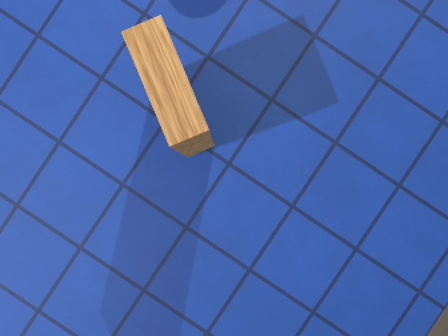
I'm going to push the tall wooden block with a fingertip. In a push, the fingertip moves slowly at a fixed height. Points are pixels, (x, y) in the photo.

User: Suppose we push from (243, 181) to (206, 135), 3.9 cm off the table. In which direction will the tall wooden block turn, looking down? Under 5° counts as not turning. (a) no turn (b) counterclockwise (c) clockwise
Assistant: a
